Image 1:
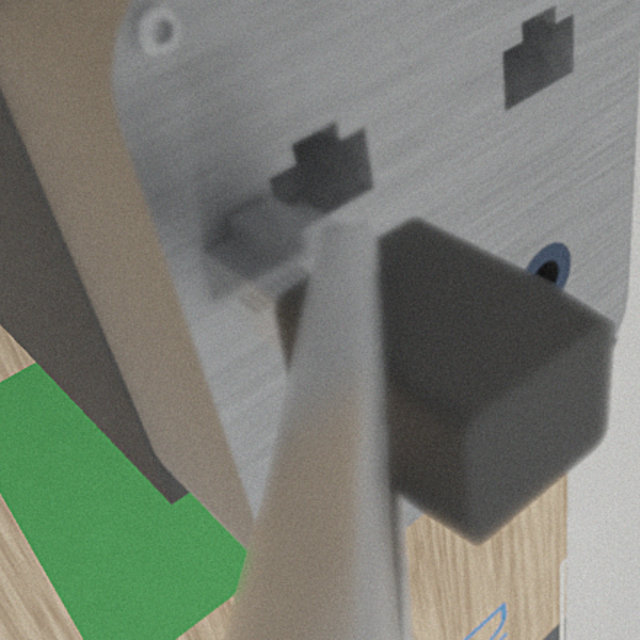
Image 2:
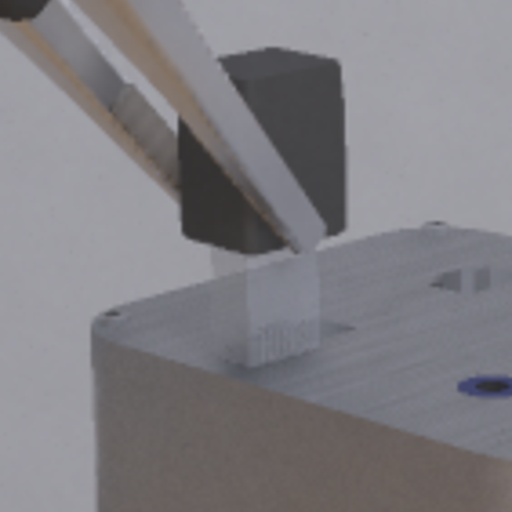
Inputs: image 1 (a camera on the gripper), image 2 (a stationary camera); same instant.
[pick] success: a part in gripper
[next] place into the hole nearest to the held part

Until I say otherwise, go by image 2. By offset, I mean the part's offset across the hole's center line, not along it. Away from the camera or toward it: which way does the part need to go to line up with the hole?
away
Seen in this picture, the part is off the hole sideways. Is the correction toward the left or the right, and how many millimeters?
Toward the right, 4.4 mm
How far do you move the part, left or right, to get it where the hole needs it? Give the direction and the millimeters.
4.4 mm right
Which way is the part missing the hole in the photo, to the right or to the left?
It's missing it to the left.
